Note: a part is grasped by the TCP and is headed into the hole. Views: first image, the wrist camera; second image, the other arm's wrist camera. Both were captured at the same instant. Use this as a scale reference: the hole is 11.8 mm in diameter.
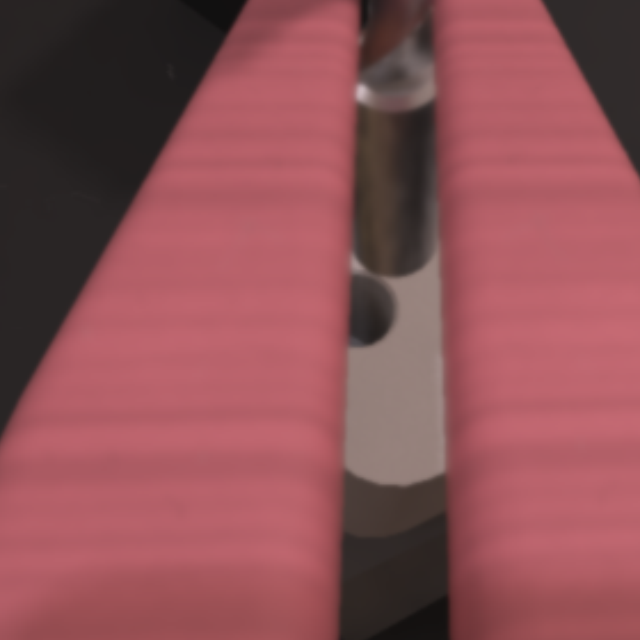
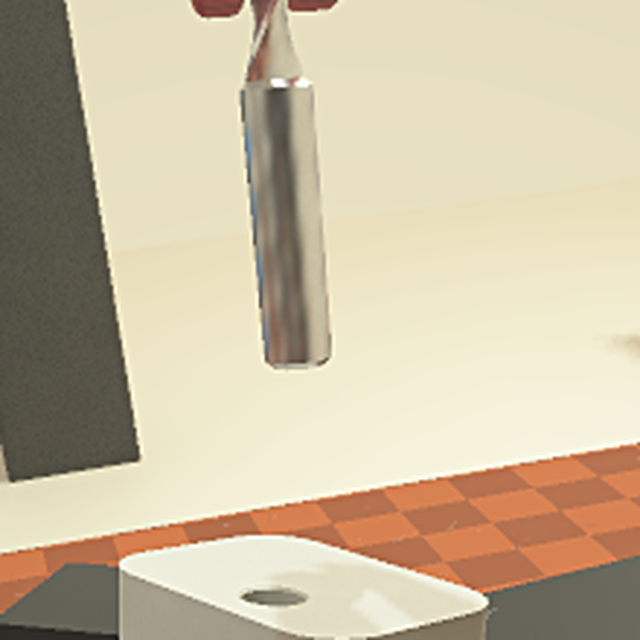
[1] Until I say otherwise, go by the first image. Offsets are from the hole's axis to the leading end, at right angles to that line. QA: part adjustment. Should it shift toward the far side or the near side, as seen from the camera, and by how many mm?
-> Far side, 9.3 mm
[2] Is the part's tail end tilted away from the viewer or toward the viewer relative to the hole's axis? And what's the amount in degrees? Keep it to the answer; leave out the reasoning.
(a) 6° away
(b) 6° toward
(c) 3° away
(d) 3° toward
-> d
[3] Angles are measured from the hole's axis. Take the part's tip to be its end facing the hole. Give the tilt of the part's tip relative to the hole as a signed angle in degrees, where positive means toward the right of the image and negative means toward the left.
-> +8°
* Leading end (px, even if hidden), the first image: (394, 240)
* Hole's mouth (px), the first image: (355, 308)
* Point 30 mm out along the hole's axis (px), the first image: (383, 214)
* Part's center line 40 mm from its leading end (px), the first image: (394, 66)
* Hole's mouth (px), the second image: (273, 595)
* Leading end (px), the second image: (299, 364)
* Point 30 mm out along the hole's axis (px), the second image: (280, 426)
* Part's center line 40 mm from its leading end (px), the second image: (276, 88)
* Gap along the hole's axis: 41.3 mm
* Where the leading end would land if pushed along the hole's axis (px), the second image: (287, 611)
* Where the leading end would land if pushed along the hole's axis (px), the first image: (353, 369)
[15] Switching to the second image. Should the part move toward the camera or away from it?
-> away
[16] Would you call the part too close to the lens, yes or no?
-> Yes
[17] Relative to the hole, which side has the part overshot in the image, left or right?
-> Right
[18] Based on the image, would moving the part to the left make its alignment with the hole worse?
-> No
